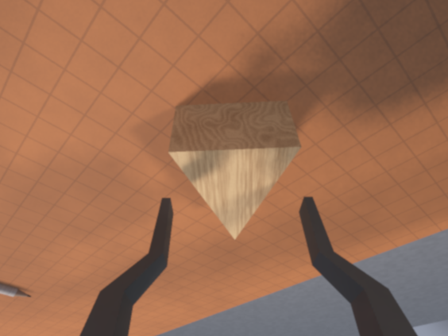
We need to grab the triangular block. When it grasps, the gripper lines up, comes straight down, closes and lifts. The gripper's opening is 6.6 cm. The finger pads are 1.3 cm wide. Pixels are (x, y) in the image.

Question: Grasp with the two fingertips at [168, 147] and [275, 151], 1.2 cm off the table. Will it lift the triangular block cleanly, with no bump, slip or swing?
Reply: Yes
